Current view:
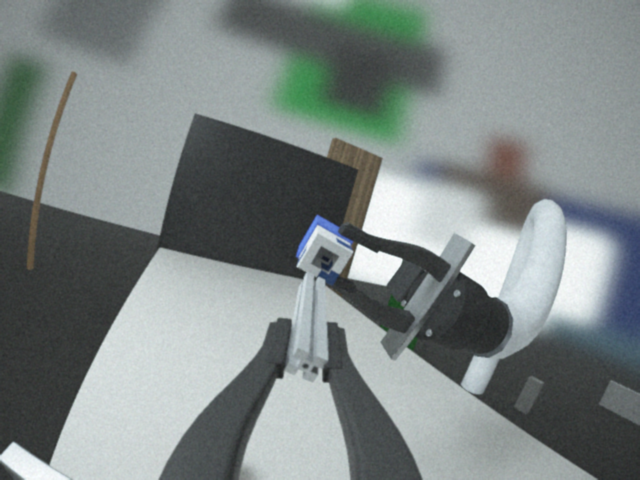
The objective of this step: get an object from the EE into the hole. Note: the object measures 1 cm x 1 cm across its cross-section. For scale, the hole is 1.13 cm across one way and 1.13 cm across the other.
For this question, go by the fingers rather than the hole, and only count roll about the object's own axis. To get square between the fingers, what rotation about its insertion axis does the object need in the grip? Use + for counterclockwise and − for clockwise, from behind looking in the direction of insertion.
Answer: 22°
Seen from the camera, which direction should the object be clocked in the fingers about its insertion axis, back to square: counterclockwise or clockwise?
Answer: counterclockwise
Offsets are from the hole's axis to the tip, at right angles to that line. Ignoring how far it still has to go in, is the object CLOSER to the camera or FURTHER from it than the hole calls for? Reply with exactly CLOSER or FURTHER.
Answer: FURTHER
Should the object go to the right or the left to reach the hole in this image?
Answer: The right
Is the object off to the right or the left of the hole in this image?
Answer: The left
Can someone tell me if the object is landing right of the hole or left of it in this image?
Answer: It's landing left of it.
